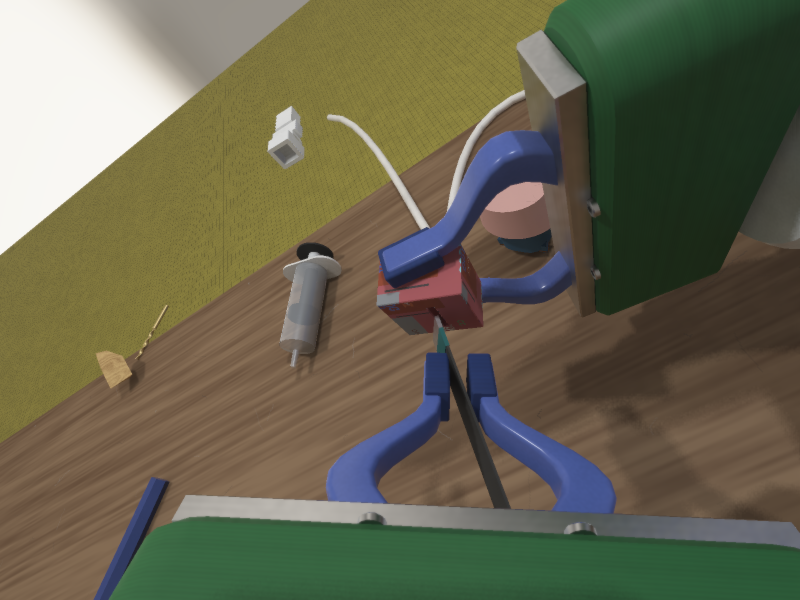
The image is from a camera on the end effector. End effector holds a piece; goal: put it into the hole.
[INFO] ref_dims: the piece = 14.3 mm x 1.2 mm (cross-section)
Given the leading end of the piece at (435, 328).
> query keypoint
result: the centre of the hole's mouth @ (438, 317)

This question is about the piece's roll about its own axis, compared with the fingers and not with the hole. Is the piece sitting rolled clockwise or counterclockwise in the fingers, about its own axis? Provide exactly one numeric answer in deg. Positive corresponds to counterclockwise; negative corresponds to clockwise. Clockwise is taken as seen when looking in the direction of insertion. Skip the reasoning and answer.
-2
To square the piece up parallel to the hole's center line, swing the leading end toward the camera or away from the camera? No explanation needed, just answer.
Toward
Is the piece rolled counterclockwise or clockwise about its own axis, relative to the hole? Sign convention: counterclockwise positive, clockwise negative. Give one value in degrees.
-23
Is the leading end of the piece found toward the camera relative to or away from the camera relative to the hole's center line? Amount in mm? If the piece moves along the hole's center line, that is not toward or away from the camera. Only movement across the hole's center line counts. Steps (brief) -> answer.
Leading end at (435, 328), hole at (438, 317)
Gap along the axis ≈ 2.7 mm
Pushed straight in, it lands at (435, 320)
Its miss has a component of 2.5 px away from the camera
Scale that way ≈ 1.29 px/mm
Offset = 2.5 / 1.29 = 1.9 mm
Answer: Away, 1.9 mm
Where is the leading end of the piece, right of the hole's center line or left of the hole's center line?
Left
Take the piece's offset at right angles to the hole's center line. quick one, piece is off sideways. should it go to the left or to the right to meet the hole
to the right
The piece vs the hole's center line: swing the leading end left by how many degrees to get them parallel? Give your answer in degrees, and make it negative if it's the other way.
-18
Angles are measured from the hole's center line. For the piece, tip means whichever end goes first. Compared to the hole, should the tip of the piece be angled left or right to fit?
Right.
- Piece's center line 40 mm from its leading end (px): (484, 460)
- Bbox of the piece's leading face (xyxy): [432, 315, 438, 340]
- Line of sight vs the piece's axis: 62°
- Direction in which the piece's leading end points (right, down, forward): [-0.26, -0.80, 0.54]
